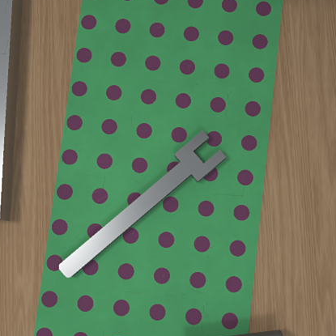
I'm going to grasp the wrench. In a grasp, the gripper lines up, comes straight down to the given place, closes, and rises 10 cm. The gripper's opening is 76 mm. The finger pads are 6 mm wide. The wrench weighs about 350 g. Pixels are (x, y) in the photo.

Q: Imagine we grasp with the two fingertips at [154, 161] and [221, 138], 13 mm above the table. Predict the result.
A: The fingers miss it, and close on air.
